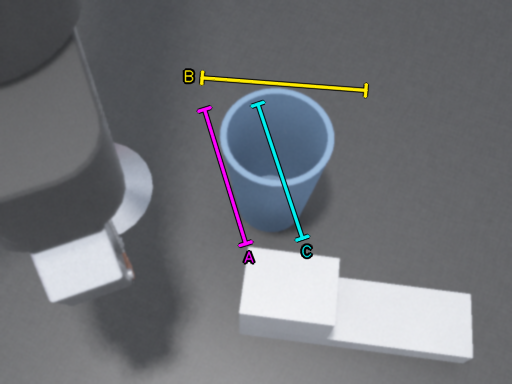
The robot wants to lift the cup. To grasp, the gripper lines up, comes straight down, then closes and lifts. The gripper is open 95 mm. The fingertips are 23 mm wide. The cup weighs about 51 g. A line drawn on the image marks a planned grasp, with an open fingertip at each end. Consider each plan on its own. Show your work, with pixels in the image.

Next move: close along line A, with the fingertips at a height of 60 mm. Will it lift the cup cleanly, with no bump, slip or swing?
Open fingertips: (204, 109) and (245, 243)
Way in: clear.
The fingers overlap it by 30 mm from their tips.
They meet a corner or a slope.
That's too steep for friction to hold.
Answer: No

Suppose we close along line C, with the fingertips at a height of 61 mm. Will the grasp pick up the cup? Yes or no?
Open fingertips: (257, 104) and (302, 238)
Way in: clear.
The fingers overlap it by 29 mm from their tips.
Width at the pads: 60 mm
Once gripped, the pads press on it head-on.
Weight: about 51 g
Center of mass: (273, 173), 1 mm horizontally from the middle of where it's gripped
The pads can hold that.
Answer: Yes
